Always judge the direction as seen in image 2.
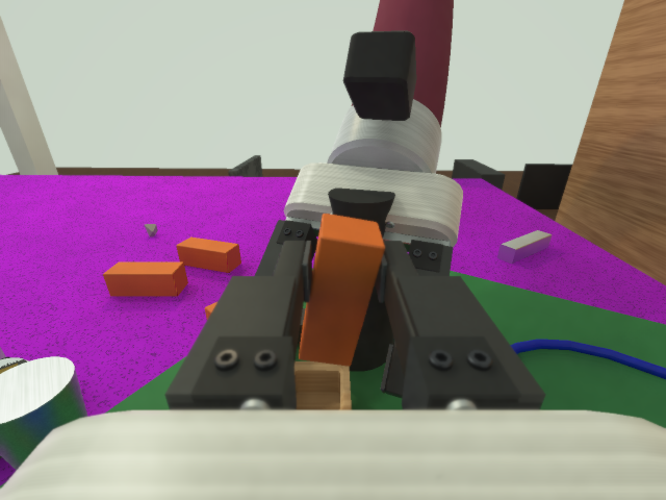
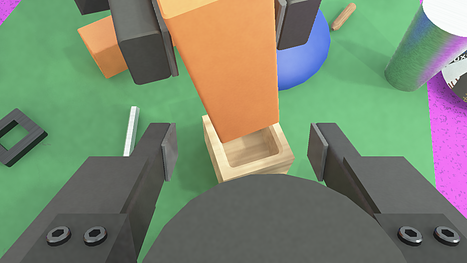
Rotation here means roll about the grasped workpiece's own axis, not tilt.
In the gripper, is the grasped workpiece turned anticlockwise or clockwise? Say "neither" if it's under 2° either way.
neither
